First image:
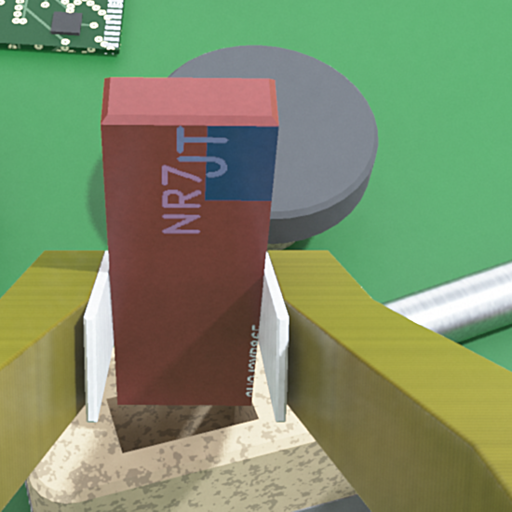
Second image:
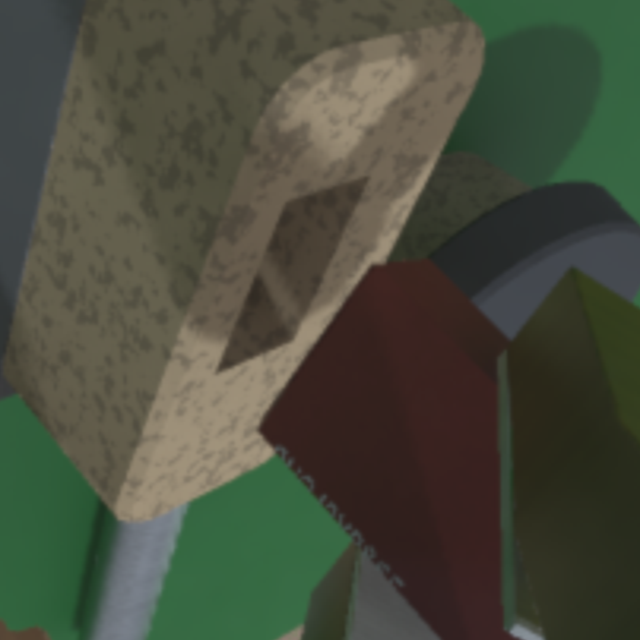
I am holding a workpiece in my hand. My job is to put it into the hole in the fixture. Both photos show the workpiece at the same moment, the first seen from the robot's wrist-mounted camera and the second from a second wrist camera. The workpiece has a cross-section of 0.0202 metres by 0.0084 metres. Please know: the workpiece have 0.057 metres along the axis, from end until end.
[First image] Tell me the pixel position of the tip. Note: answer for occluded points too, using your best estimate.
(184, 385)
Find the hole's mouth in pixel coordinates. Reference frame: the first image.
(182, 408)
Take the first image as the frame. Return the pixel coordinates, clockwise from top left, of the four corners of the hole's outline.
(106, 398), (238, 367), (259, 419), (122, 453)
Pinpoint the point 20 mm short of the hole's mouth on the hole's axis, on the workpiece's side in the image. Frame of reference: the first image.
(183, 330)
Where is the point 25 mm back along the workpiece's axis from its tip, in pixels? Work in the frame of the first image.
(186, 278)
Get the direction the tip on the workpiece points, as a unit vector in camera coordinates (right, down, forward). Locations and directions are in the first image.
[-0.01, 0.69, 0.72]
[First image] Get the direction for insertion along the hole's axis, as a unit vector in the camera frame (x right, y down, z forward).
[-0.01, 0.69, 0.72]
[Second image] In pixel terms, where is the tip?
(336, 339)
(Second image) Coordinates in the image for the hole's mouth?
(289, 278)
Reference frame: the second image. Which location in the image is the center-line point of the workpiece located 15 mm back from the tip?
(448, 459)
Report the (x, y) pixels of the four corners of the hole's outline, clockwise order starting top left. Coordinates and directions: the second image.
(285, 202), (371, 174), (293, 341), (213, 375)
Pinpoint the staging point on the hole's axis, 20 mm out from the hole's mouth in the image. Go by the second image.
(434, 431)
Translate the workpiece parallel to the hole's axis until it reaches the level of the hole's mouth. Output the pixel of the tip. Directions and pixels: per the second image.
(281, 281)
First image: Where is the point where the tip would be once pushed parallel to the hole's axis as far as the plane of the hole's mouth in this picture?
(184, 414)
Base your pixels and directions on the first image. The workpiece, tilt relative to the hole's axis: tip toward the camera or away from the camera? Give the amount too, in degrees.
0.0°
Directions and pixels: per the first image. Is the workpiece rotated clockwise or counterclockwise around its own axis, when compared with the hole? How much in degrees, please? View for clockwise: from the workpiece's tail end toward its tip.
Clockwise, 16.6°
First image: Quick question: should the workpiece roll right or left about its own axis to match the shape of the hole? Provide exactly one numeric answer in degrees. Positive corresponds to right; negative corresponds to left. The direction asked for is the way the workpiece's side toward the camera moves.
16.6
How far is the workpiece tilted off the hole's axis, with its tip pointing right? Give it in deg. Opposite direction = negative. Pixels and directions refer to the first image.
-0.1
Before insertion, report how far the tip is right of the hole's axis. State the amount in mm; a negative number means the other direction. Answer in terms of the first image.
0
